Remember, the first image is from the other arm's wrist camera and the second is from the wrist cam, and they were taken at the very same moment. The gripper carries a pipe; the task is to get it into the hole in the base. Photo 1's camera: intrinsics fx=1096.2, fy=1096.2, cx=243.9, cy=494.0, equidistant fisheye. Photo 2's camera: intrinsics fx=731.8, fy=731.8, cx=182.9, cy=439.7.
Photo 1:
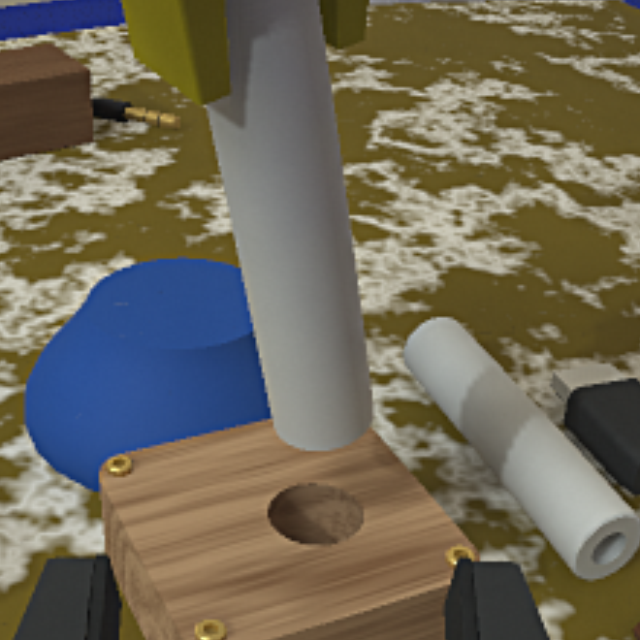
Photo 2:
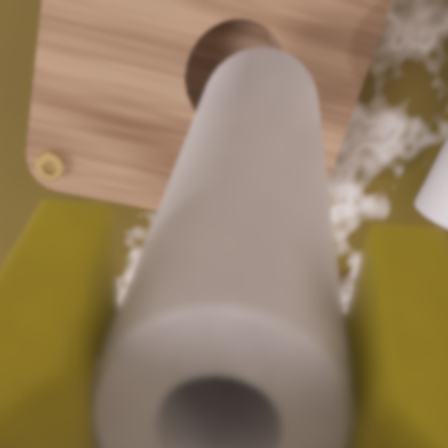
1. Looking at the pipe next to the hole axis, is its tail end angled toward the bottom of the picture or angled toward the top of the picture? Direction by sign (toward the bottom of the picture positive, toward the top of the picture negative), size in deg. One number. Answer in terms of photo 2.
-1

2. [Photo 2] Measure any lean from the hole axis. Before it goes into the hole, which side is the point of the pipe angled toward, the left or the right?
It's angled toward the right.

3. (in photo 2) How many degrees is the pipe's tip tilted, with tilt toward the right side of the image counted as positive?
13°

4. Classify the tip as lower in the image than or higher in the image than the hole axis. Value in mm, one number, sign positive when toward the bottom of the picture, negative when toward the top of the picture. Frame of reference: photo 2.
0.0
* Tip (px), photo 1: (323, 415)
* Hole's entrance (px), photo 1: (315, 513)
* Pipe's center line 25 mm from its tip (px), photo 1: (308, 321)
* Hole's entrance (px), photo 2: (235, 76)
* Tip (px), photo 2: (259, 112)
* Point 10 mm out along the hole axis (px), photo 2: (243, 88)
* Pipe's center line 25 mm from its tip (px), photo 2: (254, 153)
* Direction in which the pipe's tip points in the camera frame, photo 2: [0.12, -0.61, 0.78]
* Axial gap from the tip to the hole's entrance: 26.9 mm
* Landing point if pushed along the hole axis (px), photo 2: (235, 76)
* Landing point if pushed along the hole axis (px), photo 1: (315, 513)

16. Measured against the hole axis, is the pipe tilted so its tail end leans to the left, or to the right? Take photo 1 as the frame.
Left

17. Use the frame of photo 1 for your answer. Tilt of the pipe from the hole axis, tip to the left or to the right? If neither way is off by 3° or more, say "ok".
Right
